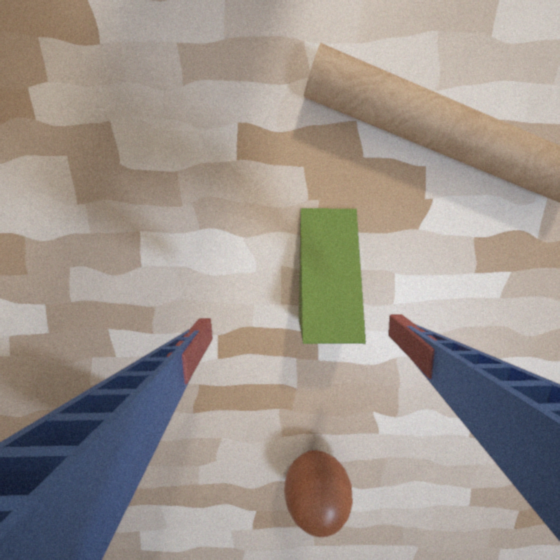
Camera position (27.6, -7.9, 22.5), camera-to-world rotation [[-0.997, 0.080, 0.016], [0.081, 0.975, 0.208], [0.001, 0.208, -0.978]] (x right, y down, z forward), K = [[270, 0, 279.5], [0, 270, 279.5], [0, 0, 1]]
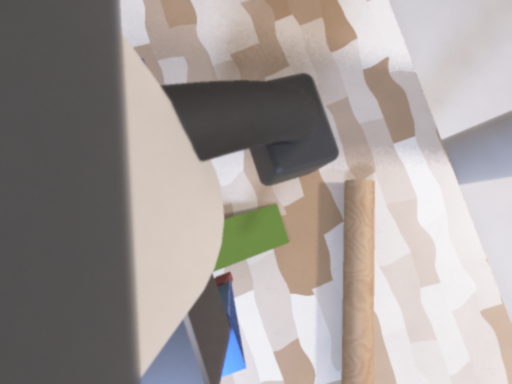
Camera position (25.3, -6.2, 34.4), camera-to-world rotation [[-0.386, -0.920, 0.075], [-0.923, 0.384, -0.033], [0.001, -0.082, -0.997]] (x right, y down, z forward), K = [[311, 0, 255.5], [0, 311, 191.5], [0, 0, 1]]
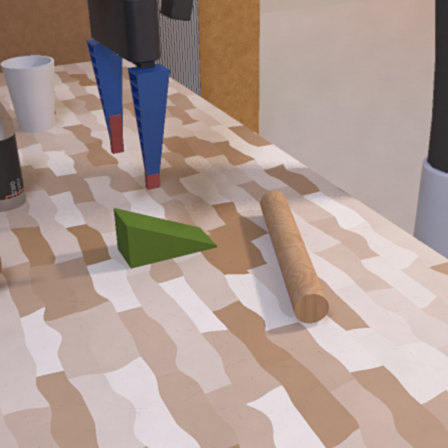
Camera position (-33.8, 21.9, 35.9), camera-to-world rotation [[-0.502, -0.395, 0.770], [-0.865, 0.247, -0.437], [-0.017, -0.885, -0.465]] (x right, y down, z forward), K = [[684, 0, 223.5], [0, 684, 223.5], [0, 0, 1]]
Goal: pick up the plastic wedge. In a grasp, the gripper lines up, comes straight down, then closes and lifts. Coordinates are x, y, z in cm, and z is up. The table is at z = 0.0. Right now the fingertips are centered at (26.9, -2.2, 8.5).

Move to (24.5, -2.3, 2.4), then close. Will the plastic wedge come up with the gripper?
Yes.

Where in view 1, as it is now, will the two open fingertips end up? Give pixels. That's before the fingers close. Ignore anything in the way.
(263, 295) and (388, 292)

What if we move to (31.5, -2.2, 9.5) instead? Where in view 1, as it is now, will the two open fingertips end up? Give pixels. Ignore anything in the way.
(120, 343) and (307, 339)

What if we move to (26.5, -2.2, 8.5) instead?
(220, 328) and (395, 324)
